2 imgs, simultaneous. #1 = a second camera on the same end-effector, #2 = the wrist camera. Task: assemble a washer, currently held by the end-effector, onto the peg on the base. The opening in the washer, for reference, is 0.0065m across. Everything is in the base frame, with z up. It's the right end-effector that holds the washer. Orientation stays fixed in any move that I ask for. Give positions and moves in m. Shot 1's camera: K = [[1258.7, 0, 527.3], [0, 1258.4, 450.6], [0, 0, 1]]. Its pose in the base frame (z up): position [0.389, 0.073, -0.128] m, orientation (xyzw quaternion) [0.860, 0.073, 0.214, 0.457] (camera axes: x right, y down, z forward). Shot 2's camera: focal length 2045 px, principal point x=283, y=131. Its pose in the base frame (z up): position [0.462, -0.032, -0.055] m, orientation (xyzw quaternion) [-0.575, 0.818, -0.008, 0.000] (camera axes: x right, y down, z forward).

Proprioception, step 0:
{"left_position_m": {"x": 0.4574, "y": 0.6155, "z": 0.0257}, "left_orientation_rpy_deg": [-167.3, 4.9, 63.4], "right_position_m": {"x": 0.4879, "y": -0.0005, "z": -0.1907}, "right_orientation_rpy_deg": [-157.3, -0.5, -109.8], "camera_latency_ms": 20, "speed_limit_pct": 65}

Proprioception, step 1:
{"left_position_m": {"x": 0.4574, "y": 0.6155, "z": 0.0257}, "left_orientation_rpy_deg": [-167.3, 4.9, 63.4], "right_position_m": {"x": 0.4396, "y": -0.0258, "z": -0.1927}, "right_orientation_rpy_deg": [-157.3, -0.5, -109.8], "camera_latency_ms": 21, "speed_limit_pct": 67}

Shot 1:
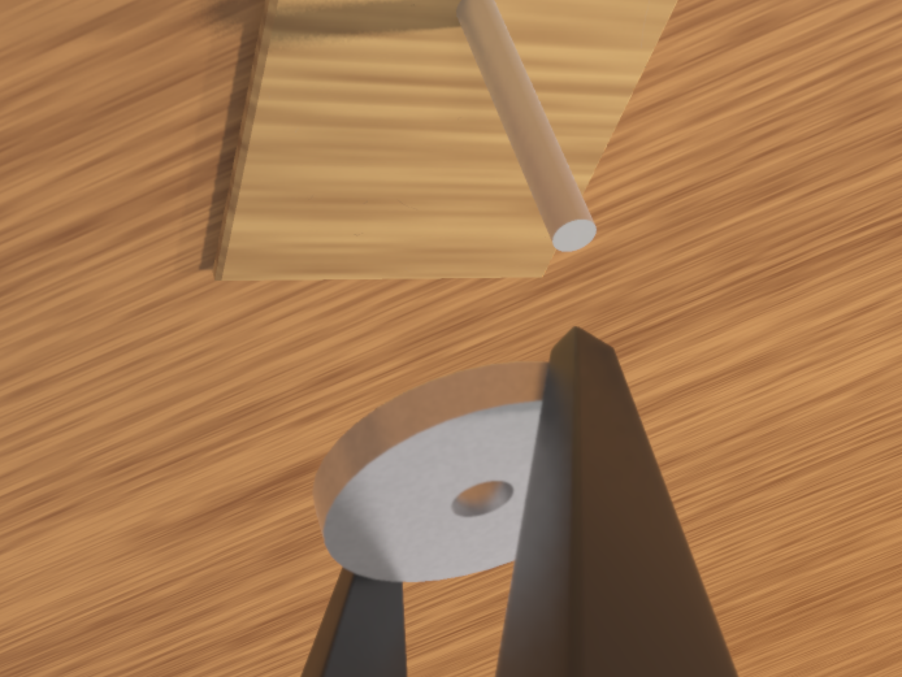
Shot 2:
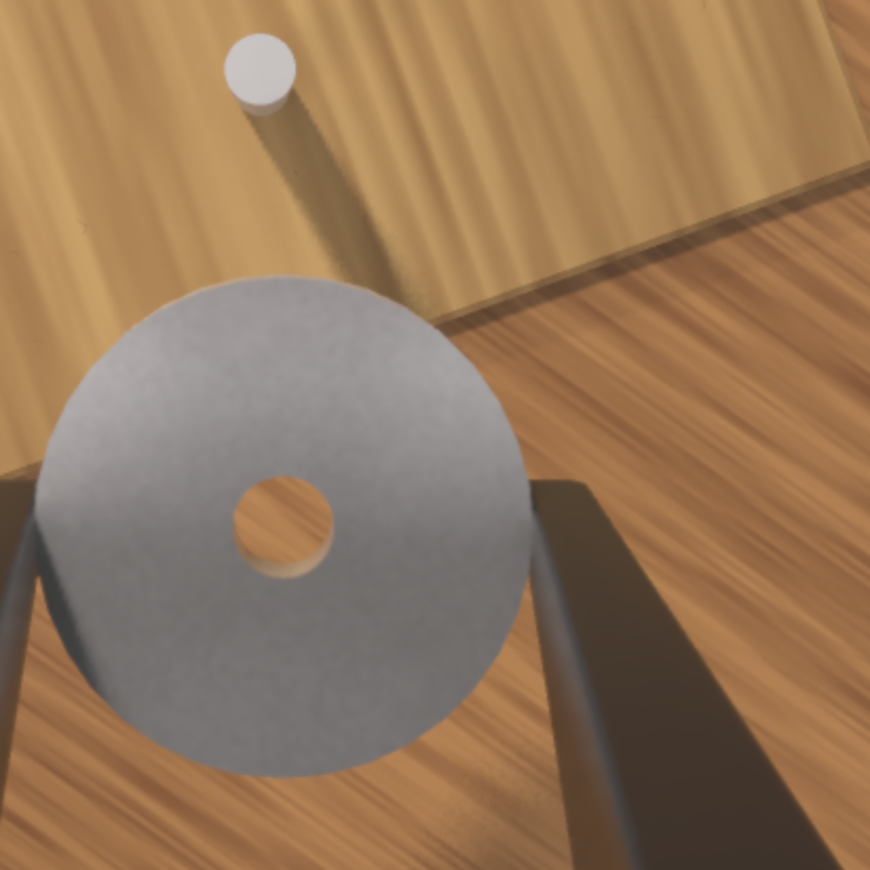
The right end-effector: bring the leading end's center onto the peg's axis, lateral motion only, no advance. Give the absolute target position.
{"x": 0.4697, "y": -0.0349, "z": -0.1927}
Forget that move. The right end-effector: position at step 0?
{"x": 0.4879, "y": -0.0005, "z": -0.1907}
